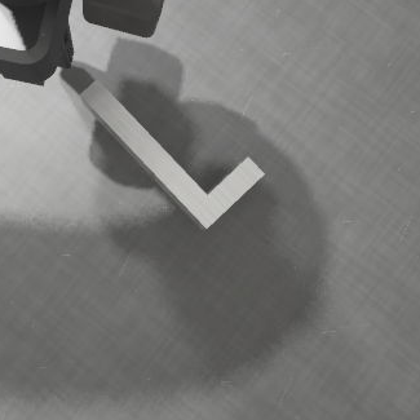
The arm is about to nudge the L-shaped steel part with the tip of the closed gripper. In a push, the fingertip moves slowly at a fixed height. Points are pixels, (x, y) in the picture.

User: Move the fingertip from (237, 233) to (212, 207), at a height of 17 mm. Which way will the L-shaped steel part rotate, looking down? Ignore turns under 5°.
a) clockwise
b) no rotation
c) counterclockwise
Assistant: b
